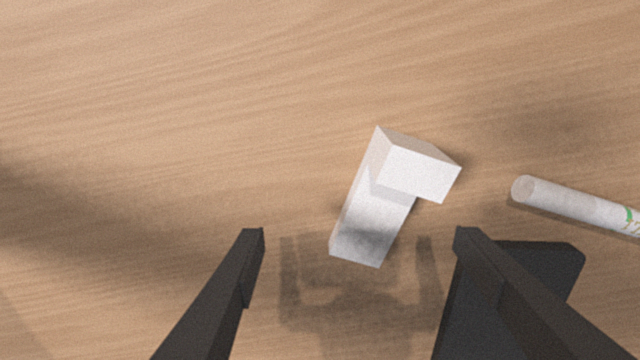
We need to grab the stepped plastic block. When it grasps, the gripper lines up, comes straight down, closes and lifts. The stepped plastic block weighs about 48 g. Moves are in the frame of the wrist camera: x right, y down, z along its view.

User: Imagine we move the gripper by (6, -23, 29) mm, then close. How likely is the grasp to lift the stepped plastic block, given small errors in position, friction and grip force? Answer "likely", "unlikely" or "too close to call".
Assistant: too close to call
